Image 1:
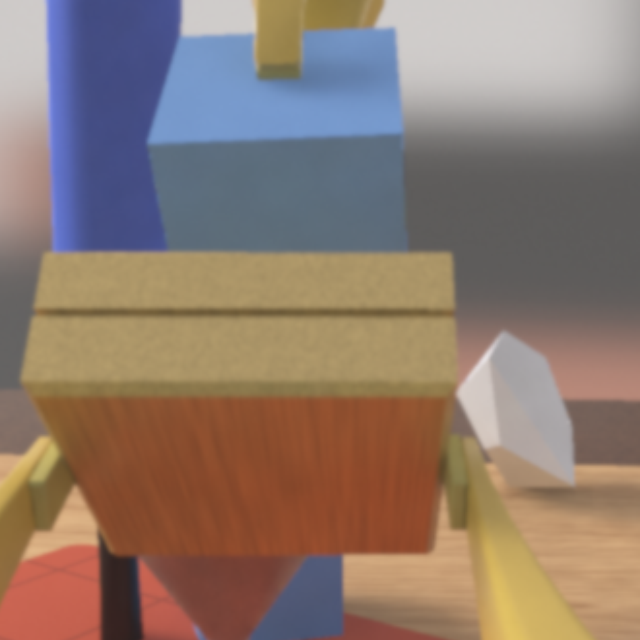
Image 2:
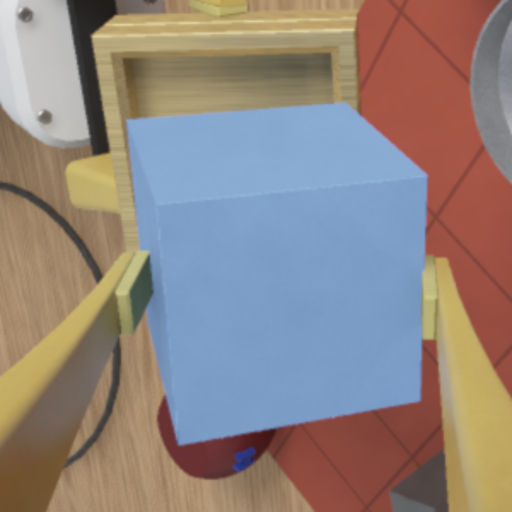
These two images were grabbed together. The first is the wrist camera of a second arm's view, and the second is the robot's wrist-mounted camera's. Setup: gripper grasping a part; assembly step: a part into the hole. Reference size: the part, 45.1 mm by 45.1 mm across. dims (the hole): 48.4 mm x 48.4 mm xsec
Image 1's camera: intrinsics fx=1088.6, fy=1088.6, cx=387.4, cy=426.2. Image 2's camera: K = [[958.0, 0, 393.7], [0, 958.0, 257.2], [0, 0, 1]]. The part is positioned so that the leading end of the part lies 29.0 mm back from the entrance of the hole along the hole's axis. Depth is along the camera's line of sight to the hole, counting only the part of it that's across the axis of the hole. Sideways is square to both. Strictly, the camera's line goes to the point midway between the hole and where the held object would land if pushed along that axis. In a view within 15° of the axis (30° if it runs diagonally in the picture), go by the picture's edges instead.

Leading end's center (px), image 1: (287, 248)
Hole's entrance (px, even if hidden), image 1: (265, 360)
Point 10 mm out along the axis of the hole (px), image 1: (267, 312)
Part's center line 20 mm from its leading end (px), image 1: (291, 195)
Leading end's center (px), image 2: (245, 213)
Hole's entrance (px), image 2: (235, 157)
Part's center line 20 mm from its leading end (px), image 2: (265, 249)
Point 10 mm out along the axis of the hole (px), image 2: (229, 172)
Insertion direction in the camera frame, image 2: [-0.01, -0.44, 0.90]
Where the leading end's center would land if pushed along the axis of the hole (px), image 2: (261, 165)
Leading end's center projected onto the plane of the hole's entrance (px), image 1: (281, 379)
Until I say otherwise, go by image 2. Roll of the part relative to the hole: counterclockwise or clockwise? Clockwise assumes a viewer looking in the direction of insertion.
Clockwise
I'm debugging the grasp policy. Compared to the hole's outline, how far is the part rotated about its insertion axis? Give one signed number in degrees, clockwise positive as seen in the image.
3°
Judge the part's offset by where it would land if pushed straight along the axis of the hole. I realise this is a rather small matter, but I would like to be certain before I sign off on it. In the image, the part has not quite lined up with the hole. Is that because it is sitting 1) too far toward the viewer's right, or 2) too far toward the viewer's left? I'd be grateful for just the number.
1
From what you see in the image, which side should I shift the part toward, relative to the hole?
The left
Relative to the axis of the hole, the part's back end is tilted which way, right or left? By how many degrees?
17° right
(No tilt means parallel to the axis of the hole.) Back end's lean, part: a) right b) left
a
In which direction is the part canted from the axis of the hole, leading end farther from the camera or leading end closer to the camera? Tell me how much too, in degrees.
9° farther
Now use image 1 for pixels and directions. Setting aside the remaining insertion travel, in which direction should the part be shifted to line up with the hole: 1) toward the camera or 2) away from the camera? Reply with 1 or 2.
1
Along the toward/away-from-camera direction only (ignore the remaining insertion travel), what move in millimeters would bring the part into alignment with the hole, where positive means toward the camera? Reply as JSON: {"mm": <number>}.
{"mm": 5.7}
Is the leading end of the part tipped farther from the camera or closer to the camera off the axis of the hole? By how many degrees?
19° closer
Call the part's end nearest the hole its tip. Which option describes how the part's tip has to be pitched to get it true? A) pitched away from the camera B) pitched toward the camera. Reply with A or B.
A
